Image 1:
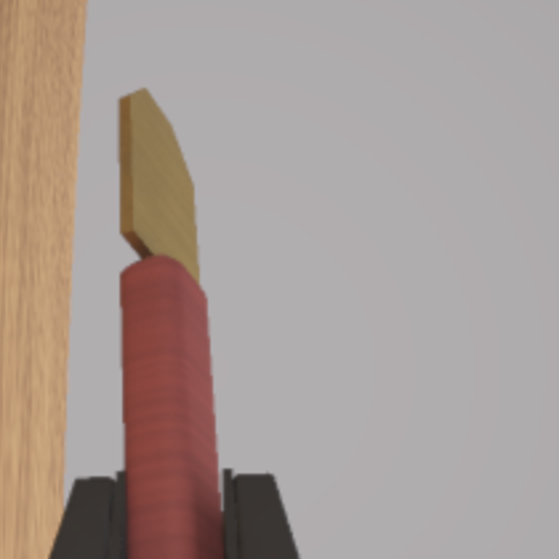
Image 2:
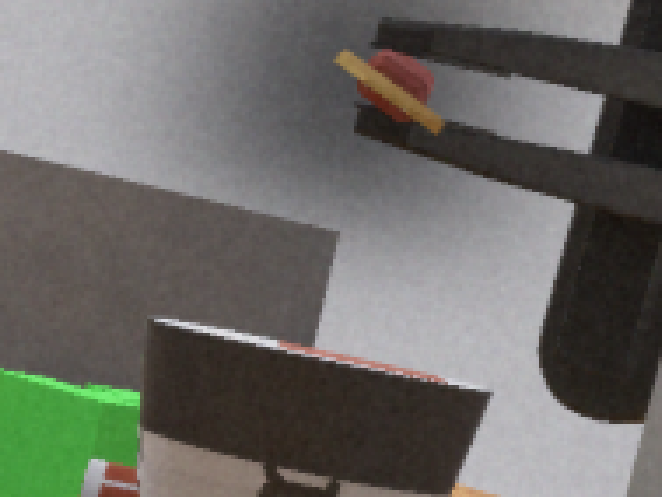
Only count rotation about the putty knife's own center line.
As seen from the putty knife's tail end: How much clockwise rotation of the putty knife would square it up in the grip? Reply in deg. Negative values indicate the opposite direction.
+22
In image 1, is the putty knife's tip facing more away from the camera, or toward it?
Away
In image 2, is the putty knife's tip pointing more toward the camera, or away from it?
Toward
